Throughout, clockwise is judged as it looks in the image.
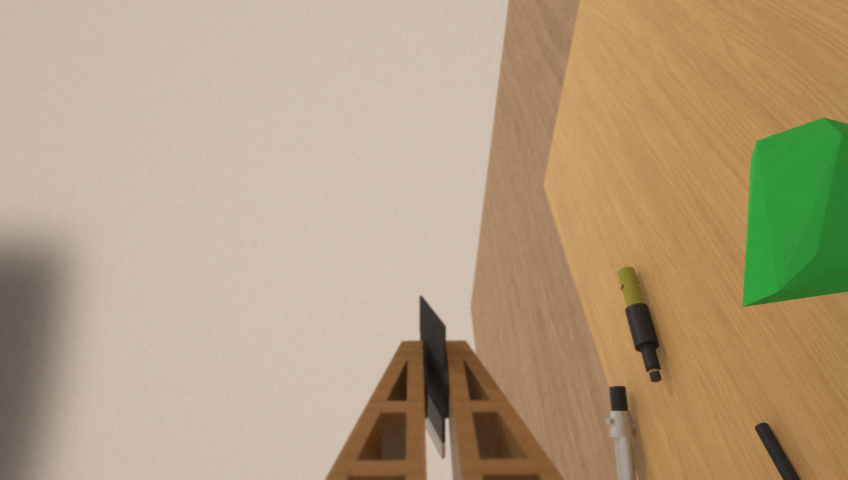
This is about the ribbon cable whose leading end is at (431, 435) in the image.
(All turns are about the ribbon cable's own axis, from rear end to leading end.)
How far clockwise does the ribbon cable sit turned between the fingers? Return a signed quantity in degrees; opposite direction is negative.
-16

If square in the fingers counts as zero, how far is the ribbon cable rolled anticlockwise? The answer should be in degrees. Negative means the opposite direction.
16

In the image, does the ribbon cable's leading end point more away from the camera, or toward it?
Away
